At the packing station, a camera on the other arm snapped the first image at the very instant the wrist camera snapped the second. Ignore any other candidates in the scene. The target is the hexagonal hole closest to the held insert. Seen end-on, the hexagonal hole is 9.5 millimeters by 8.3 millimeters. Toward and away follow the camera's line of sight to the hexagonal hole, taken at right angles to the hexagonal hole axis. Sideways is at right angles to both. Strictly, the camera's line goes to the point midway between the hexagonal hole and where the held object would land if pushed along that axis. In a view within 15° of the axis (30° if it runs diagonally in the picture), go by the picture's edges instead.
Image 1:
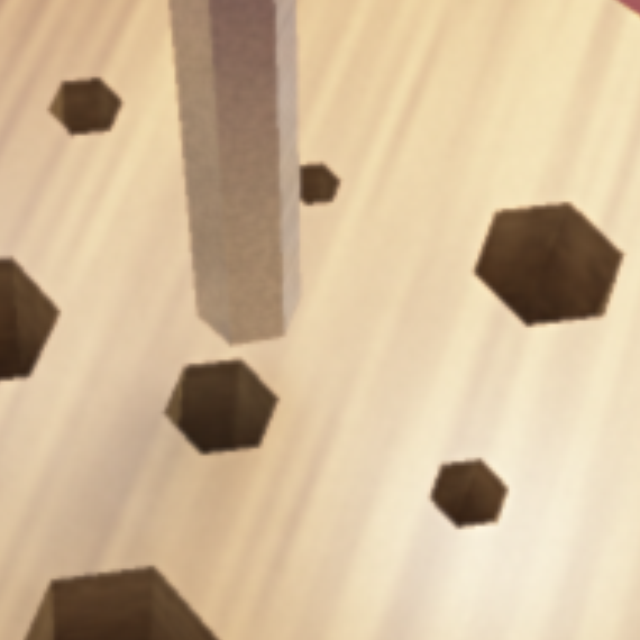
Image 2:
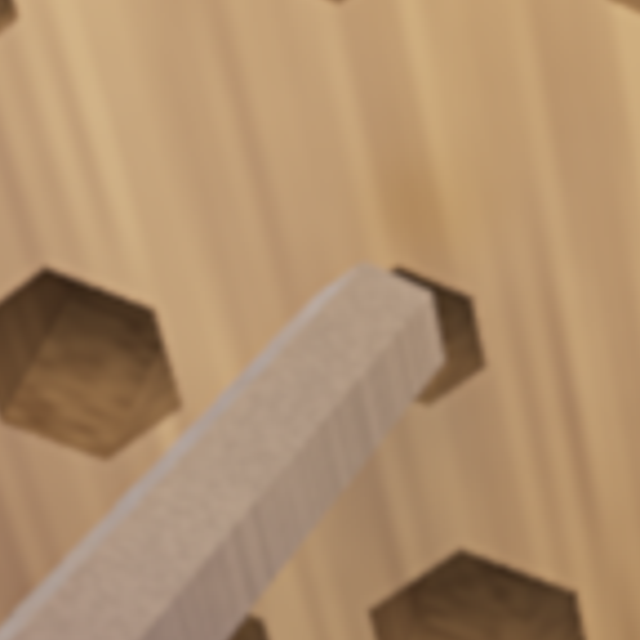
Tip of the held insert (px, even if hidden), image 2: [382, 326]
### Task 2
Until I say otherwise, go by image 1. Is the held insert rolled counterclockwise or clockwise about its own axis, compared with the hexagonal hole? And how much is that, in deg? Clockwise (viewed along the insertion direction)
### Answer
1° counterclockwise
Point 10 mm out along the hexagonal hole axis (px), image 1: [229, 343]
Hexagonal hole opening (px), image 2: [413, 337]
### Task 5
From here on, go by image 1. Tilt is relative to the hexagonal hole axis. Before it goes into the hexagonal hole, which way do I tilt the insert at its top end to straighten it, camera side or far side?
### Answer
Camera side
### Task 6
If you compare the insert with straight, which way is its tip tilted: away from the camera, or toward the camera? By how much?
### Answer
Toward the camera, 7 degrees
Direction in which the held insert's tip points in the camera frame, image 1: [0.06, 0.52, 0.85]
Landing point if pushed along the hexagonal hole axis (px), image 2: [400, 269]
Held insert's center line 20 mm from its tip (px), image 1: [239, 122]
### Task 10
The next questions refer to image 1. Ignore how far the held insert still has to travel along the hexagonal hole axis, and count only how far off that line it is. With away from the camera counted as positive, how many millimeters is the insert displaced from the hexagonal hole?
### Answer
4.4 mm
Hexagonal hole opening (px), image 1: [221, 406]
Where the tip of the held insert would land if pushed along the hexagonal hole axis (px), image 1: [241, 361]
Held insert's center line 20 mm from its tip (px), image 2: [264, 462]
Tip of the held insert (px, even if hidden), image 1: [249, 310]
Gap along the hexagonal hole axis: 7.9 mm
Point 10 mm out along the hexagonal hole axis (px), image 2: [391, 412]
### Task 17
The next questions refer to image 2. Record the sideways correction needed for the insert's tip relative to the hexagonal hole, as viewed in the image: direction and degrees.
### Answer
Left, 10°
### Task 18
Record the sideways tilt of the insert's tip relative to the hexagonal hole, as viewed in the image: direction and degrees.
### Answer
Right, 10°
